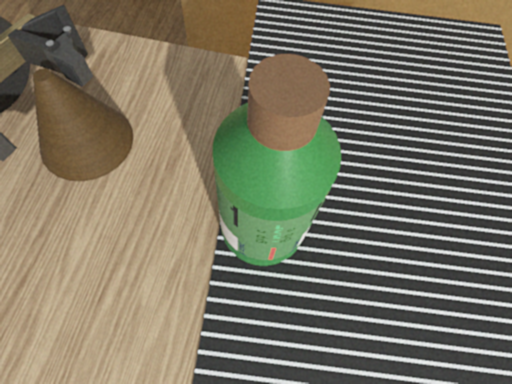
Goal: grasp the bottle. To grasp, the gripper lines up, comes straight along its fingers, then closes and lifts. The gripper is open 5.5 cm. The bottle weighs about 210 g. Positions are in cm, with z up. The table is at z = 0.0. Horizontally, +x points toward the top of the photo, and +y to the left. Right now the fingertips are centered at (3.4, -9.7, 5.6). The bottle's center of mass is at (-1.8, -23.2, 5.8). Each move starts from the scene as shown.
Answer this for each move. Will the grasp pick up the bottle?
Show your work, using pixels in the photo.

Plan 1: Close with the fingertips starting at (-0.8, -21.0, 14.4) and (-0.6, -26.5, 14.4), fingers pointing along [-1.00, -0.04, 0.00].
Open fingertips: (226, 52) and (383, 52)
Their height above the table: 14.4 cm
Way in: clear.
The fingers overlap it by 0.4 cm from their tips.
They only catch its edge, so the first finger pushes it aside.
Answer: No

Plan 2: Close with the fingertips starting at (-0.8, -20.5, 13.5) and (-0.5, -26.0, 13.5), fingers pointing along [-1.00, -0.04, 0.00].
Open fingertips: (212, 69) and (361, 69)
Their height above the table: 13.5 cm
Way in: clear.
The fingers overlap it by 0.3 cm from their tips.
They meet a corner or a slope.
That's too steep for friction to hold.
Answer: No
